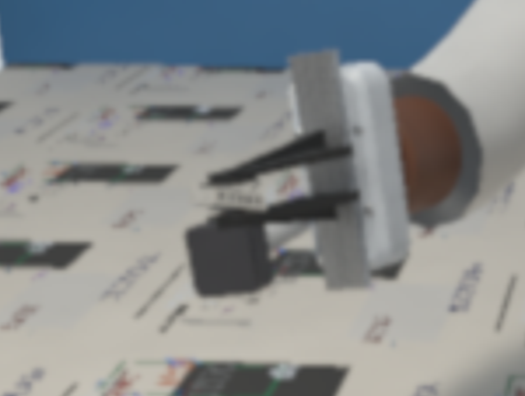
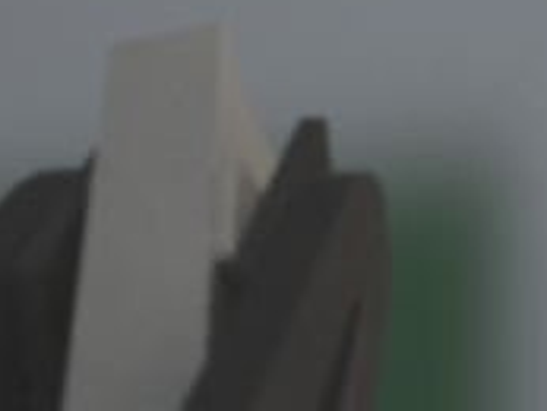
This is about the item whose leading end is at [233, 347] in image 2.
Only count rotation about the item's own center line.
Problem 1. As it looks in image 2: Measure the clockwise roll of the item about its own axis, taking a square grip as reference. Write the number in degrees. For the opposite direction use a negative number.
-15
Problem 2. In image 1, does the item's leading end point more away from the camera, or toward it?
Toward
